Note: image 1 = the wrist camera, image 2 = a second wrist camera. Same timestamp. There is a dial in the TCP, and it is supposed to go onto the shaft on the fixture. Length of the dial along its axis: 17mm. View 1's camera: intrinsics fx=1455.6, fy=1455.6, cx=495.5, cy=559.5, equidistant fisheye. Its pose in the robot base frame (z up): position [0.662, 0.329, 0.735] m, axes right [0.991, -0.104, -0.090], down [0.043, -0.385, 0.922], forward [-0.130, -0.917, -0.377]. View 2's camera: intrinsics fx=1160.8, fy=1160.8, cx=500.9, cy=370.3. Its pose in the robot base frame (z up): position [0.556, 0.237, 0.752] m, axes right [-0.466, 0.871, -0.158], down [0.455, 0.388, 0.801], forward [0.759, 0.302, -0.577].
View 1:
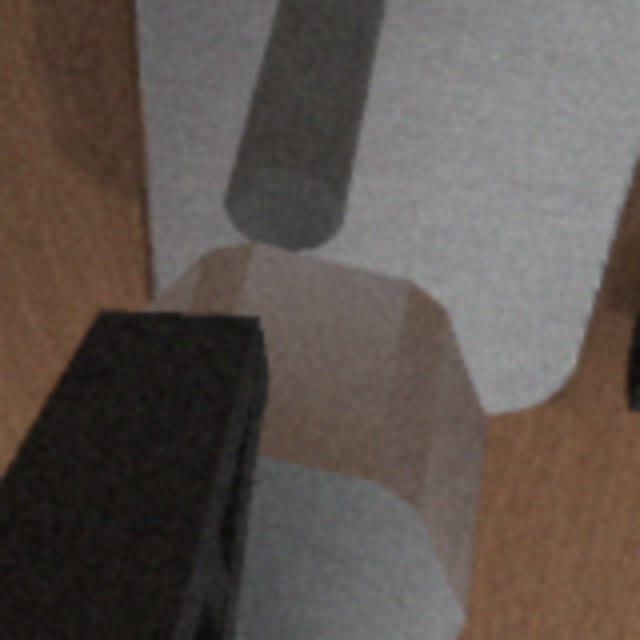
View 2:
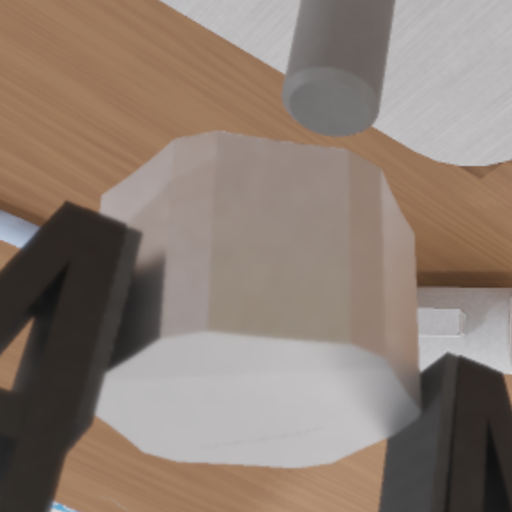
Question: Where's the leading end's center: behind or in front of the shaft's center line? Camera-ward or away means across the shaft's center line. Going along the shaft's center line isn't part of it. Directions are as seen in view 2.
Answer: Behind

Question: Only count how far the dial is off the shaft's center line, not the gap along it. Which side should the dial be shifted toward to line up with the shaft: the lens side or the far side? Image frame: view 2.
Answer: the lens side

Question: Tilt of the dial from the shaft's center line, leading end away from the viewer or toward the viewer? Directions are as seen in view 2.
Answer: Toward

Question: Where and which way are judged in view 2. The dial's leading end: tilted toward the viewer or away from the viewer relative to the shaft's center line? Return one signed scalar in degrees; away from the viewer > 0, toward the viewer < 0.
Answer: -2

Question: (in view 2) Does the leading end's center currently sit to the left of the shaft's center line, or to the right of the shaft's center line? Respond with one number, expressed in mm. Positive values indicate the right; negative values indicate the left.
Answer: -3.9
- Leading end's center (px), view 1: (299, 385)
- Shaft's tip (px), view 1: (282, 218)
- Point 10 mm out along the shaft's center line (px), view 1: (258, 324)
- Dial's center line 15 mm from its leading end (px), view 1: (261, 555)
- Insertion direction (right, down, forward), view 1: [0.07, -0.86, 0.50]
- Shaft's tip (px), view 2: (329, 109)
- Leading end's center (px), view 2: (261, 223)
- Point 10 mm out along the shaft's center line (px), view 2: (314, 196)
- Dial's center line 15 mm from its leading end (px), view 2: (257, 381)
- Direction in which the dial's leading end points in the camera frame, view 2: [-0.07, -0.90, 0.44]
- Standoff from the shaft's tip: 12.6 mm
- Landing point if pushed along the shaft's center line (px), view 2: (283, 112)
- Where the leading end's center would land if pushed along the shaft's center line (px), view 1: (325, 249)
